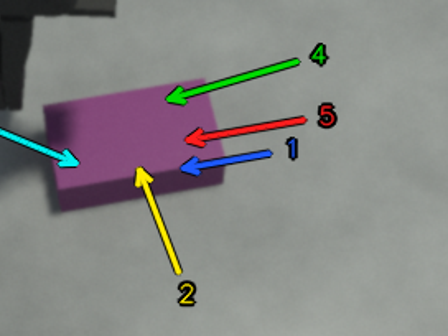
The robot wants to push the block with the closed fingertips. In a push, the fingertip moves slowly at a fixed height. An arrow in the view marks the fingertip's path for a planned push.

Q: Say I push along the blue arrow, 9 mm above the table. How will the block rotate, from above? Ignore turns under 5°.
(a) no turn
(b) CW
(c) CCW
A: b
